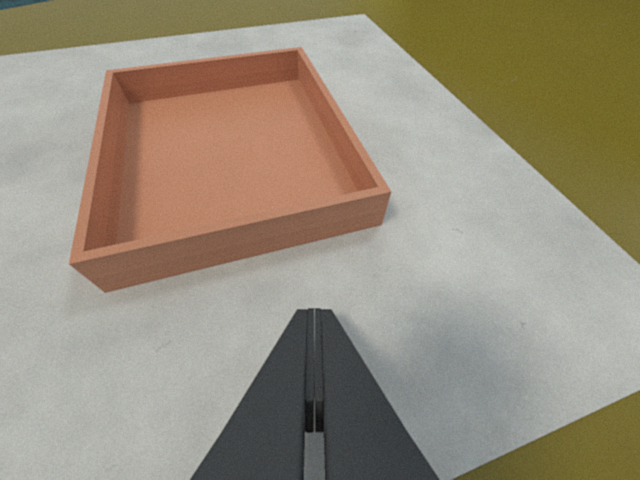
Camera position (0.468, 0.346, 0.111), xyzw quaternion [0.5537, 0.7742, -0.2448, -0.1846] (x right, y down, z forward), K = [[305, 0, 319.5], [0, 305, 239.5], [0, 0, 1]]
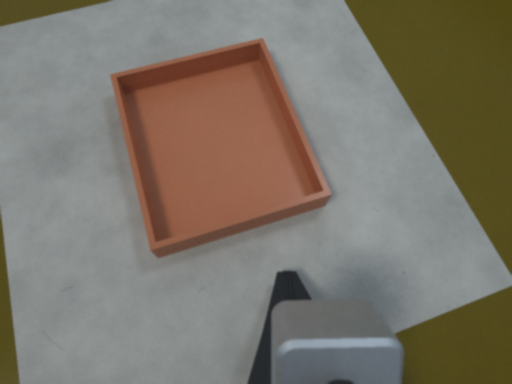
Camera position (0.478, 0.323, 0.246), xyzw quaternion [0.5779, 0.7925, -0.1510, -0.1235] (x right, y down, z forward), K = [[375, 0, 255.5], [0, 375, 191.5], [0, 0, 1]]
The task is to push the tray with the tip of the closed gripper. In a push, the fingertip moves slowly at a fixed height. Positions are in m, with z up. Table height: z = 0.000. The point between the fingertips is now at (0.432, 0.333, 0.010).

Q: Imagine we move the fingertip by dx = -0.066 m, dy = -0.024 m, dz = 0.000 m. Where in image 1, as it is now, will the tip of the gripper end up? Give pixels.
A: (312, 179)

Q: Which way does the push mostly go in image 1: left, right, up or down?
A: up

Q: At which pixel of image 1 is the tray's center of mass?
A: (230, 146)

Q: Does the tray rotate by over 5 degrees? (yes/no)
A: yes

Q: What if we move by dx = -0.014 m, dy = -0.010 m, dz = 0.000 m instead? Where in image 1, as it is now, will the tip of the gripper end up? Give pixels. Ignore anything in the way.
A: (302, 278)

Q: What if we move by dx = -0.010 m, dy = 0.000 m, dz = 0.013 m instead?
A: (324, 278)

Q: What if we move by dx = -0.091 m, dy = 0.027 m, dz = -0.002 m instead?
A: (424, 172)

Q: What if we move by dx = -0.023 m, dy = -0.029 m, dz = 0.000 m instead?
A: (264, 245)

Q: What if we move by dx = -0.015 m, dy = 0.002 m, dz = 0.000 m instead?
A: (333, 284)

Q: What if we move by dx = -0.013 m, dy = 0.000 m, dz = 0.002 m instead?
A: (325, 284)
